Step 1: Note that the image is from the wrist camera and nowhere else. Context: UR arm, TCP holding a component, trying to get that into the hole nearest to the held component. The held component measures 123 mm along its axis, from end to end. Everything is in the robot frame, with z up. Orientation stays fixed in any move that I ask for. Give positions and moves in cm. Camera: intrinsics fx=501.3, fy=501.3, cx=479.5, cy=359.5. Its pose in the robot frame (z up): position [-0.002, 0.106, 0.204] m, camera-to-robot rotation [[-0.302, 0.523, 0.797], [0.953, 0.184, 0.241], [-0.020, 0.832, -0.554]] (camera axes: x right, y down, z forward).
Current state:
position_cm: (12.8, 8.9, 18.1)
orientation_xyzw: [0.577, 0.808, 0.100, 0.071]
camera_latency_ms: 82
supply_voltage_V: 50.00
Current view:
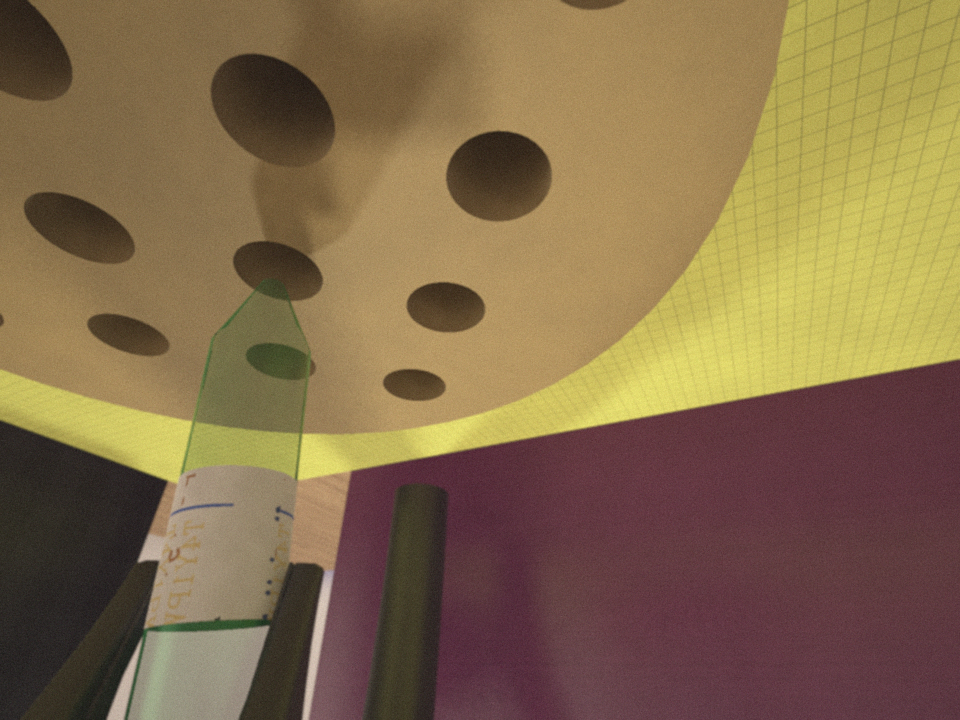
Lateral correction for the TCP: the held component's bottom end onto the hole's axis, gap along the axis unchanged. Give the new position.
(12.9, 8.9, 18.1)

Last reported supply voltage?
50.00 V

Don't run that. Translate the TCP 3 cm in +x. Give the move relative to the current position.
(3.0, 0.0, 0.0)
